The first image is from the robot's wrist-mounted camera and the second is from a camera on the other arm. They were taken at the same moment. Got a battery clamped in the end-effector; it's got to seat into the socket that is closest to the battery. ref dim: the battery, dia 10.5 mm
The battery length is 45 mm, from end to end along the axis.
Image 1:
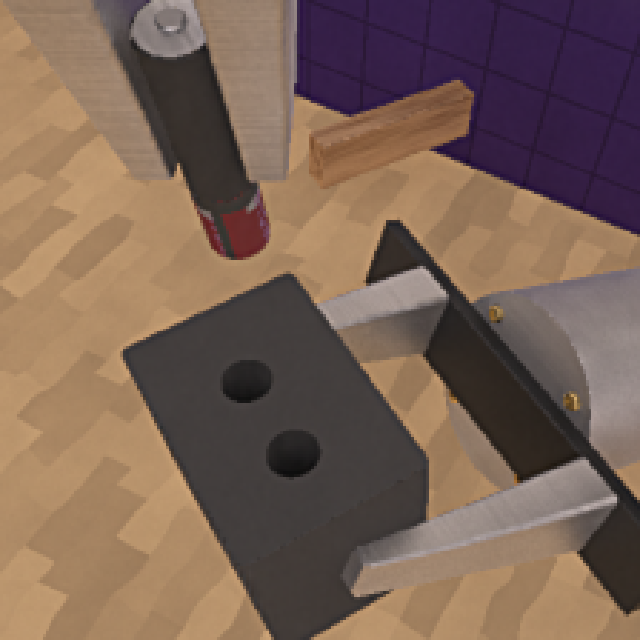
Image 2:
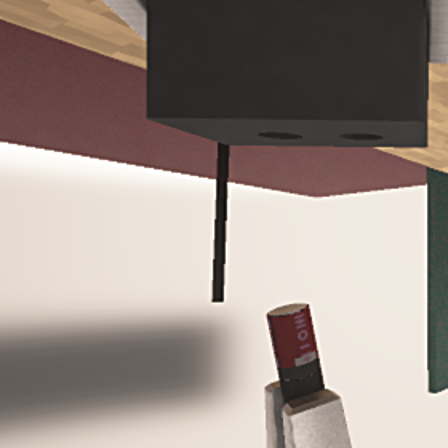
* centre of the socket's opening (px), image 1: (246, 380)
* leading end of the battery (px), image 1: (239, 234)
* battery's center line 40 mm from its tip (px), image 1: (180, 51)
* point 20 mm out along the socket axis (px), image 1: (228, 321)
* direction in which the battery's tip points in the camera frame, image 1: [0.00, 0.34, 0.94]
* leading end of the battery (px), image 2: (287, 308)
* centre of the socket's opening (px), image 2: (280, 135)
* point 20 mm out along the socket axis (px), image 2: (279, 213)
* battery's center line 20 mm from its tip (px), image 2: (302, 384)
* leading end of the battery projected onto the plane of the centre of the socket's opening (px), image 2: (288, 132)
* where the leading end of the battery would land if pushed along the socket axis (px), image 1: (277, 382)

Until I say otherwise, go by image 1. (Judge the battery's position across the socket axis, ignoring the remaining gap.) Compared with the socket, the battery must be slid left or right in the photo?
Left

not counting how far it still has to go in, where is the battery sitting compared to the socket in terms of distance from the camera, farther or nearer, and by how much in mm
nearer, 2.4 mm

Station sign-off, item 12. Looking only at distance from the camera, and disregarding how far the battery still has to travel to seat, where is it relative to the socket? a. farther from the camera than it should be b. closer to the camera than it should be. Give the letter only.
b

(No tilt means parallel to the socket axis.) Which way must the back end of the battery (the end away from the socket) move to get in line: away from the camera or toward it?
Away from the camera
